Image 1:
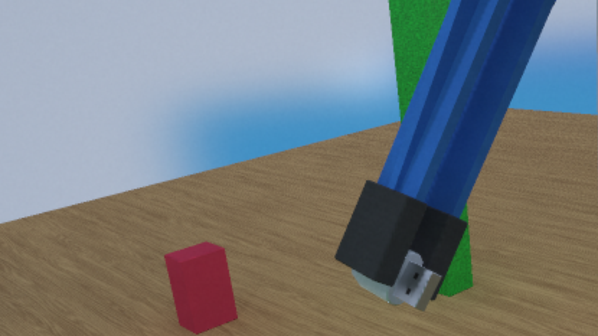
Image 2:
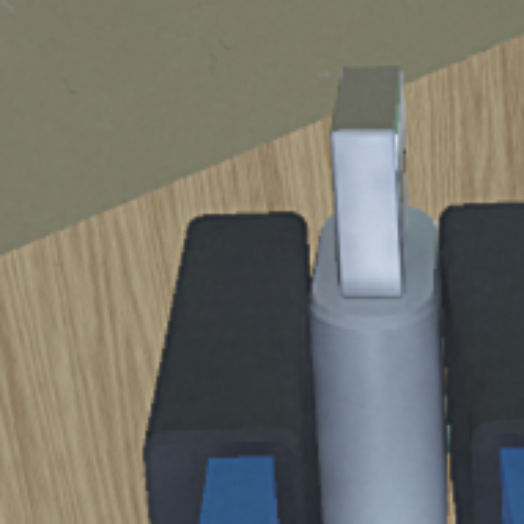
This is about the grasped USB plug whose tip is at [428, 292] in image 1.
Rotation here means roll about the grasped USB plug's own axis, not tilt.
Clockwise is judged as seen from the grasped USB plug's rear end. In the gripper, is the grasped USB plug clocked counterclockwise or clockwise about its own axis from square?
Counterclockwise
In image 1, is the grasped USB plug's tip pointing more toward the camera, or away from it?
Toward
